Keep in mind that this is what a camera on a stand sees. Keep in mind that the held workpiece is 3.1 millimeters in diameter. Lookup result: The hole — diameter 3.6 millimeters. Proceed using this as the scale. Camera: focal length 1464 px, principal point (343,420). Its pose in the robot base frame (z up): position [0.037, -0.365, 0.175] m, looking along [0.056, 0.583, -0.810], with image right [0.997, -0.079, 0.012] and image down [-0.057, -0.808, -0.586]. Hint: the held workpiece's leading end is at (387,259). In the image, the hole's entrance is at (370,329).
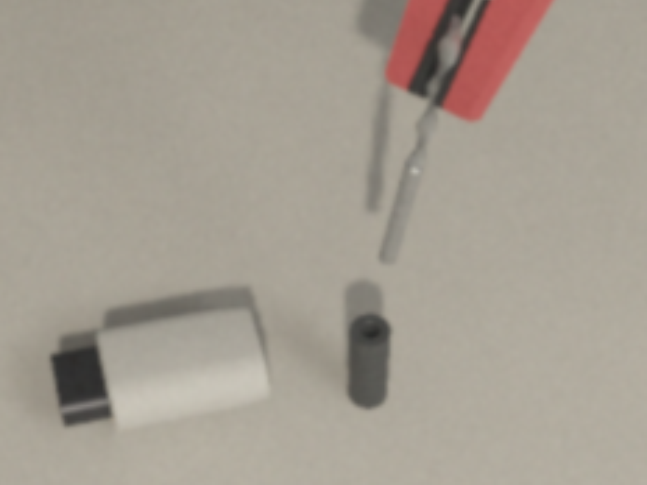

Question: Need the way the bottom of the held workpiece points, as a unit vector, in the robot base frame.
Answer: [-0.15, 0.03, -0.99]
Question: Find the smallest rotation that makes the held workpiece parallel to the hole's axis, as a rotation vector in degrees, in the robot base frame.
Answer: [-2, -9, 0]
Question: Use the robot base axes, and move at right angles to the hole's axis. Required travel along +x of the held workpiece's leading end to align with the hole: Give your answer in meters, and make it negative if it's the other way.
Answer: -0.003
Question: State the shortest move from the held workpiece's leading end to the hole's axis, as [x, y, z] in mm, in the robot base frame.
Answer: [-2.7, -3.1, 0.0]
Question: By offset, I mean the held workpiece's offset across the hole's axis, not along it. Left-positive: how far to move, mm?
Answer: 2 mm
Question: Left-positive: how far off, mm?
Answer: -2 mm
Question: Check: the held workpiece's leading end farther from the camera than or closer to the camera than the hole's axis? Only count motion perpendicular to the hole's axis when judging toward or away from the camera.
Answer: farther
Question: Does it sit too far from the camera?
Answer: Yes.
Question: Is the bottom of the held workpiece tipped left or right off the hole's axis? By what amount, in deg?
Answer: 9° left
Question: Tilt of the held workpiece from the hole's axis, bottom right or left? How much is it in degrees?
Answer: 9° left
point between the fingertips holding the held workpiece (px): (429,102)
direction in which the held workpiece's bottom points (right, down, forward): [-0.17, 0.56, 0.81]
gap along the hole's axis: 0.015 m
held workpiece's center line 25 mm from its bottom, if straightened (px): (392,150)
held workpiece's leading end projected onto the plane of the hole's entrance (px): (384,315)
